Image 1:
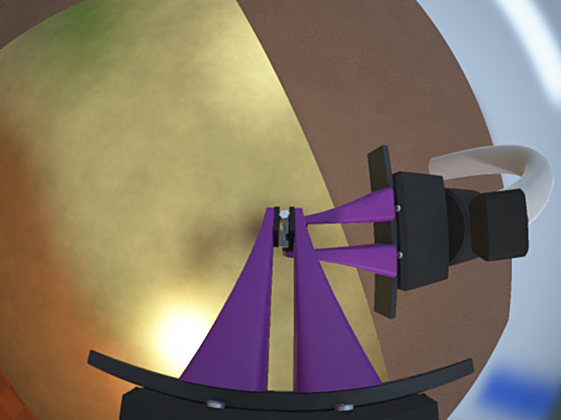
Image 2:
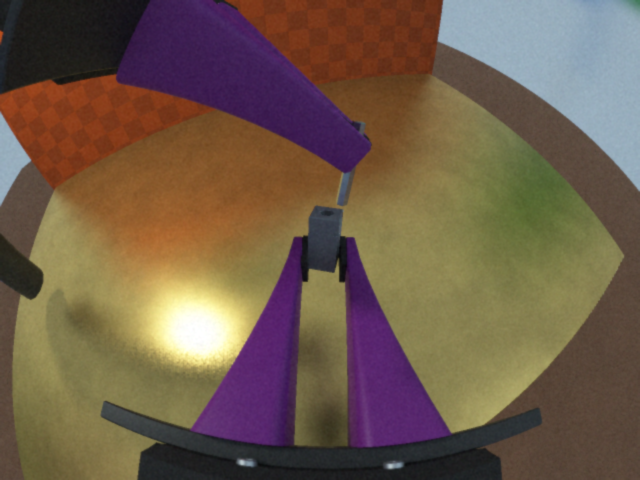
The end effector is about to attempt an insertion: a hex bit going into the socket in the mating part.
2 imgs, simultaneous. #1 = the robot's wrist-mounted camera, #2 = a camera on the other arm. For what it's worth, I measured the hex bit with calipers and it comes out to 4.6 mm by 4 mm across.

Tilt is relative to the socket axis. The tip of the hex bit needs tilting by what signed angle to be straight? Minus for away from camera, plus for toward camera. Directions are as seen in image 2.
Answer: +2°
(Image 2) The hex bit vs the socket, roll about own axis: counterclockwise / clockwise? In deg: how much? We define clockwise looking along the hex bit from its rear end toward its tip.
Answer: Unclear from this view: probably between 36° clockwise and 7° clockwise. A closer look or another angle would help.
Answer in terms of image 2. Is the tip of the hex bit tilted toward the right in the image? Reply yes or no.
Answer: no
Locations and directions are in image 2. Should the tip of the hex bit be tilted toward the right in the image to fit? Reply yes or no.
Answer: yes
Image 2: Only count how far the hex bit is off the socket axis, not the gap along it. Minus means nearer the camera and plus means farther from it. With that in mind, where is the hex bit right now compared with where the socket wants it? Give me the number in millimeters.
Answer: +3 mm
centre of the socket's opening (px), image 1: [289, 237]
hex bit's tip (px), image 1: [283, 227]
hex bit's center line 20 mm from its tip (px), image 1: [284, 220]
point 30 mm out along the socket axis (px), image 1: [288, 235]
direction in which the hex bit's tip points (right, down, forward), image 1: [0.01, 0.26, 0.97]
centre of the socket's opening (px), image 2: [326, 212]
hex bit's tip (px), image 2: [341, 203]
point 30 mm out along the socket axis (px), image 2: [332, 132]
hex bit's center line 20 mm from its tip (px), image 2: [352, 154]
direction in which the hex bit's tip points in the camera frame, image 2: [-0.16, 0.81, 0.57]
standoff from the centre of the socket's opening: 3 mm
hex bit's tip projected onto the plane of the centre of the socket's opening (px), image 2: [340, 210]
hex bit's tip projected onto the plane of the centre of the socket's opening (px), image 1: [284, 228]
